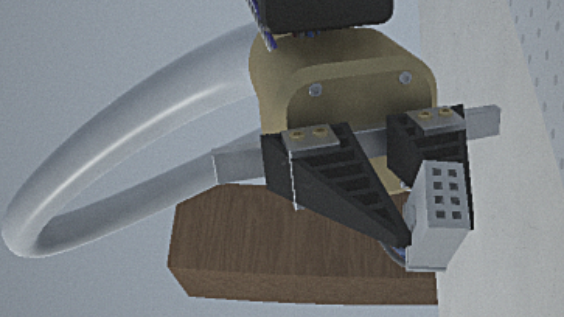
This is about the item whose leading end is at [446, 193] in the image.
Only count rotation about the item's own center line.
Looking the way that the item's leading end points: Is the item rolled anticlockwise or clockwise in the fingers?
anticlockwise
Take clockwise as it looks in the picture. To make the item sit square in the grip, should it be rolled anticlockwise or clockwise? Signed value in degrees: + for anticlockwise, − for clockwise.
17
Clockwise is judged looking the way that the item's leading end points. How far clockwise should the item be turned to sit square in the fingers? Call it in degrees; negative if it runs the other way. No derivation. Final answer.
17
